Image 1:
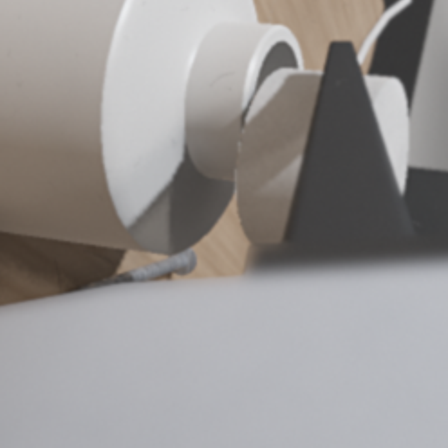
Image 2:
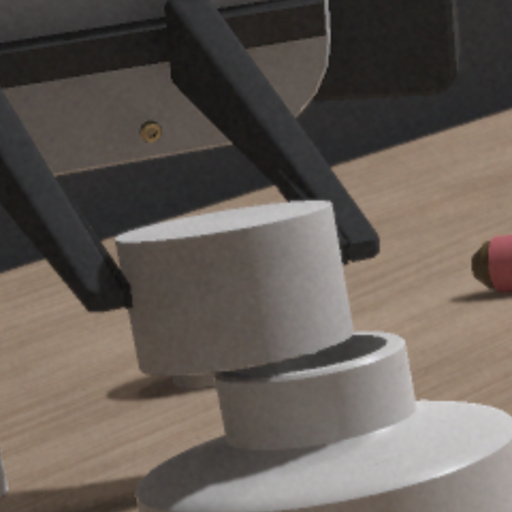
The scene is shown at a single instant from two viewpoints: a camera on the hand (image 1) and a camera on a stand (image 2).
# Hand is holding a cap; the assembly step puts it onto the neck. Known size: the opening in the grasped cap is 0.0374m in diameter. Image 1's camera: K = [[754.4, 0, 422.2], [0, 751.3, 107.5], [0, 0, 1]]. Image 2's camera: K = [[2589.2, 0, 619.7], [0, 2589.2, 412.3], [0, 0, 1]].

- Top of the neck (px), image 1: (278, 105)
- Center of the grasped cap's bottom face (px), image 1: (277, 158)
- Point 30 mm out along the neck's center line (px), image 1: (408, 119)
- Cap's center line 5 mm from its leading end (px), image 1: (298, 161)
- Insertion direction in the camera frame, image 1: [-0.98, -0.10, 0.17]
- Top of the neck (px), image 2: (309, 354)
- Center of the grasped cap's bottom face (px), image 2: (247, 351)
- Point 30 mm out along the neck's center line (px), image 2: (280, 195)
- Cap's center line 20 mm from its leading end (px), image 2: (228, 246)
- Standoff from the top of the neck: 1.8 mm
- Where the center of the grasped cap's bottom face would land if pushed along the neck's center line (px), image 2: (249, 361)
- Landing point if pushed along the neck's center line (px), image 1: (269, 157)
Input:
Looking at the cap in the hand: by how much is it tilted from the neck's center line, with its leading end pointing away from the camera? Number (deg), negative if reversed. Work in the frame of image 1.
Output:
2
